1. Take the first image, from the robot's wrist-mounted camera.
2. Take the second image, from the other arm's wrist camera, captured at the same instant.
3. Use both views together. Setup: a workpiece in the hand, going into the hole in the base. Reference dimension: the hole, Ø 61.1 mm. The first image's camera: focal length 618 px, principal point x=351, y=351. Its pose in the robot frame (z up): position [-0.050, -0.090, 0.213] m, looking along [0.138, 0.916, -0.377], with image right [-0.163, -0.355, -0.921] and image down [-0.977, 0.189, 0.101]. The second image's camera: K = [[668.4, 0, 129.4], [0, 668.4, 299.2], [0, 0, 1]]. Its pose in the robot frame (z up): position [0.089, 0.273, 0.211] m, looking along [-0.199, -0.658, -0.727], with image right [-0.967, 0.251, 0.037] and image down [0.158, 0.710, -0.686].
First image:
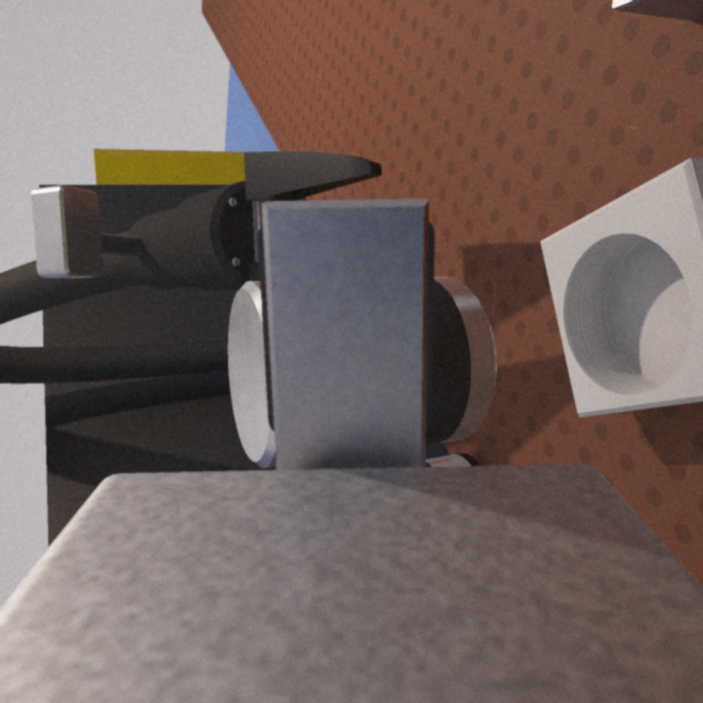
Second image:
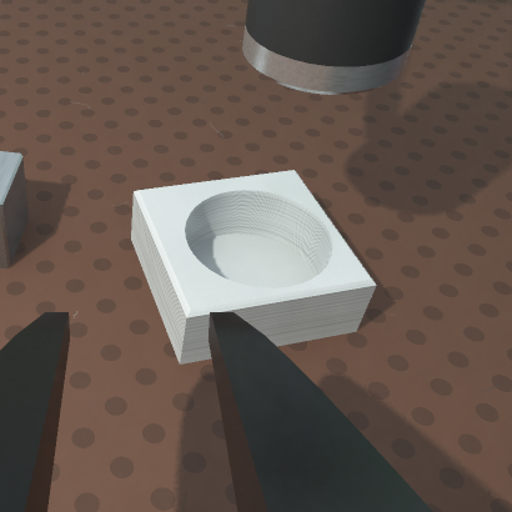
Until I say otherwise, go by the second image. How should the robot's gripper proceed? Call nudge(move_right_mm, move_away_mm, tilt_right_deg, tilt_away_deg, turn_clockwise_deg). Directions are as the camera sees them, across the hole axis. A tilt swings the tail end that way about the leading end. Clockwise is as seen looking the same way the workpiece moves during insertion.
nudge(-6.7, -5.3, 2, 0, 0)
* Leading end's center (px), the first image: x=451, y=358
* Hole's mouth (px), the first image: x=619, y=315
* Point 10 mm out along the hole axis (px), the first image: x=599, y=317
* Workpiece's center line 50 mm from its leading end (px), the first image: x=306, y=370
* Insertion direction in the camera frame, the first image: [0.92, -0.10, 0.38]
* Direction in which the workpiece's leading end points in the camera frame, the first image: [0.92, -0.07, 0.39]
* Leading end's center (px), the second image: x=321, y=57
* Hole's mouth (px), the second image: x=258, y=235
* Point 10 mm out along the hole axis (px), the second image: x=262, y=216
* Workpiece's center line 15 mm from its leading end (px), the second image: x=331, y=12
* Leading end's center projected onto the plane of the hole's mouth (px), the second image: x=276, y=231
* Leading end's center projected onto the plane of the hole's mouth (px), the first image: x=627, y=336
